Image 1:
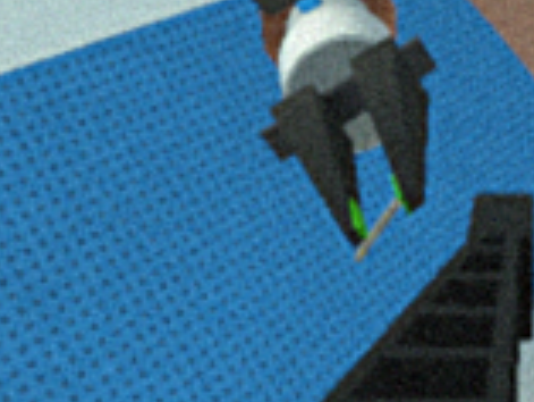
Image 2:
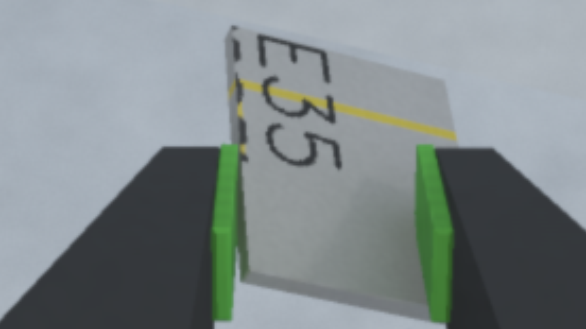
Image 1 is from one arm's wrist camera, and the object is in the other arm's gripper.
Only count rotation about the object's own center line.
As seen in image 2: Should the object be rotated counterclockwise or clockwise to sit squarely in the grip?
Counterclockwise
